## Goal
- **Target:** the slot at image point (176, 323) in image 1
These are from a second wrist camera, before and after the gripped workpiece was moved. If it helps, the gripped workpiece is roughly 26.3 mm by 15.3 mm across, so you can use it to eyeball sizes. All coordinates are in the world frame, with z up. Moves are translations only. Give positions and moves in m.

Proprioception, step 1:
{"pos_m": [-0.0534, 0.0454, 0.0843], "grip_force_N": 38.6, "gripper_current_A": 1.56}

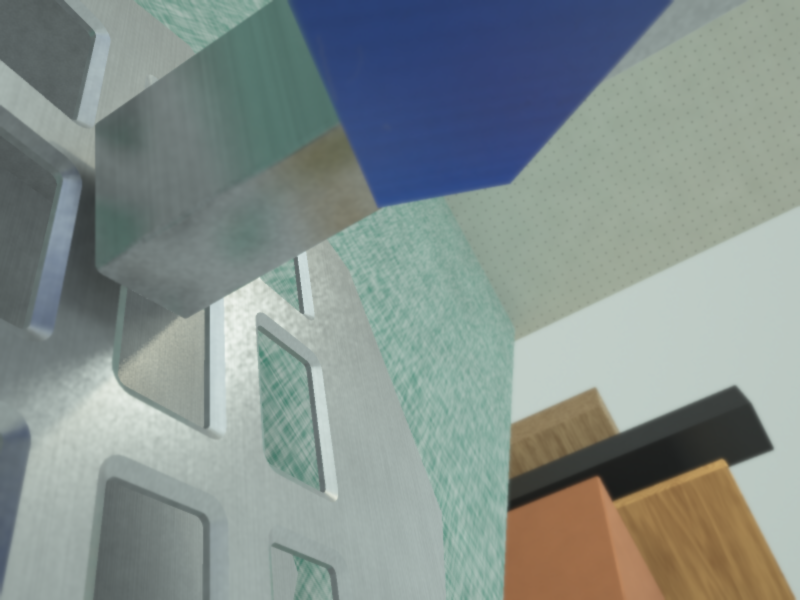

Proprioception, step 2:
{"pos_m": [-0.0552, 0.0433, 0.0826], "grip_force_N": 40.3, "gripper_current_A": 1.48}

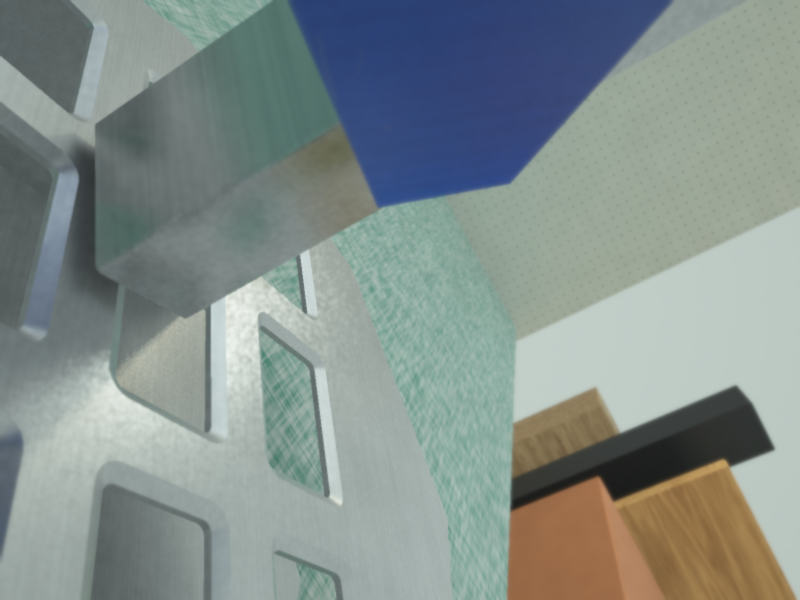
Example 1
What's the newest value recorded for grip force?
40.3 N
